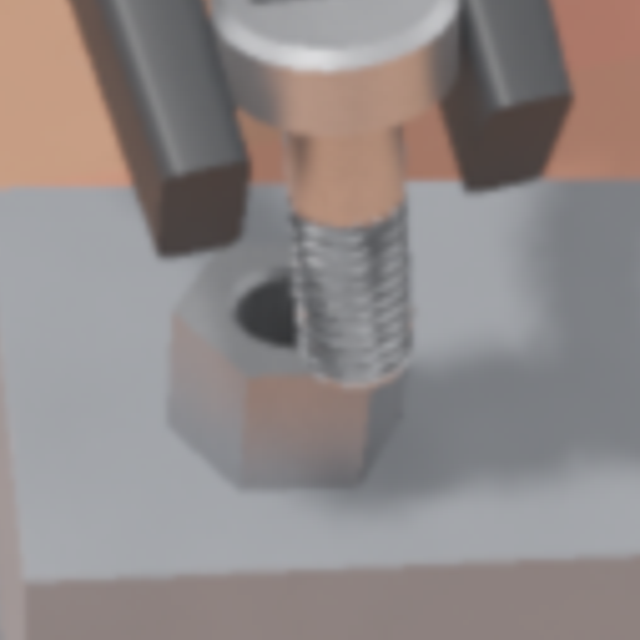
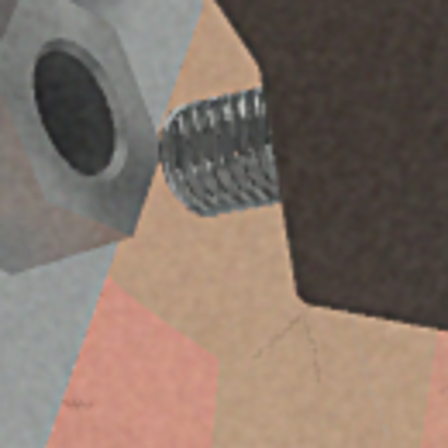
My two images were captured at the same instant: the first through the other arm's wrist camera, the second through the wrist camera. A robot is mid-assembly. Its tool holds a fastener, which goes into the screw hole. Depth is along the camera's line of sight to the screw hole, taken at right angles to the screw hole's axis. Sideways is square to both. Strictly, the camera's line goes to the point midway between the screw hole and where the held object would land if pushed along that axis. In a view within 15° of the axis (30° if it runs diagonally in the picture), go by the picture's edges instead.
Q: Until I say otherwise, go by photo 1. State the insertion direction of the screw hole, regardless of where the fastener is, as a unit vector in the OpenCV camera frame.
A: [-0.11, 0.72, 0.69]
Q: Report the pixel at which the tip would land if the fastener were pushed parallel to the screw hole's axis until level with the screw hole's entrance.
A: [354, 380]
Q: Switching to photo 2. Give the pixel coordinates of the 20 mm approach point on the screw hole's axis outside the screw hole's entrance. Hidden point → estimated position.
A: [280, 39]
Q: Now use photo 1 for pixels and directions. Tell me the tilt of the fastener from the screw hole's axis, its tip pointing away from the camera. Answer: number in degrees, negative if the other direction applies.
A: +2
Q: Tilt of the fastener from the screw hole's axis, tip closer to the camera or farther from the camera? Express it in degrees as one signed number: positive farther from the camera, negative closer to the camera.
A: +2
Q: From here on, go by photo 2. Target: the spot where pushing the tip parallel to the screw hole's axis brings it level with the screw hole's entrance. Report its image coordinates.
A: [165, 170]
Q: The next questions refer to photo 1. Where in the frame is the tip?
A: [357, 352]
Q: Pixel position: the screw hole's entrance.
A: [294, 307]
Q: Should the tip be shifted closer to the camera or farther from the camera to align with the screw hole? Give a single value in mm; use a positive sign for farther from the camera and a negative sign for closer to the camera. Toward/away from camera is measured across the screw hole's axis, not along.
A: +9.4
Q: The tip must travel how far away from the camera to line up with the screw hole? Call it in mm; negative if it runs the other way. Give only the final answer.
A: +9.4
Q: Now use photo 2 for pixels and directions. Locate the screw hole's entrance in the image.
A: [81, 110]
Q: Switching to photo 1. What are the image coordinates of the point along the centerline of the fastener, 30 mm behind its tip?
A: [338, 59]
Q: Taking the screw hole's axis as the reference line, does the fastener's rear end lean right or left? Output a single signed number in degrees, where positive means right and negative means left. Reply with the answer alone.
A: -8
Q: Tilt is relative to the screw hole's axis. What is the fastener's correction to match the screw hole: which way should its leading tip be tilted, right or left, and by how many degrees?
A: Left, 8 degrees
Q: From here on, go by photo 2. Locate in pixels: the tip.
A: [193, 161]
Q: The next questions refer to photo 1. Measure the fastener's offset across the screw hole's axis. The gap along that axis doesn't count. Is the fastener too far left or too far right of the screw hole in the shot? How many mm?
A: Right, 5.9 mm
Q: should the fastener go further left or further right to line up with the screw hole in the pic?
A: further left
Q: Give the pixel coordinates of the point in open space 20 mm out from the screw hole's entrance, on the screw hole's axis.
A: [311, 118]
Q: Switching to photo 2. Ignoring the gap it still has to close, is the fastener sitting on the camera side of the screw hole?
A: No
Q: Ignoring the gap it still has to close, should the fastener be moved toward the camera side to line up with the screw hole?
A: Yes
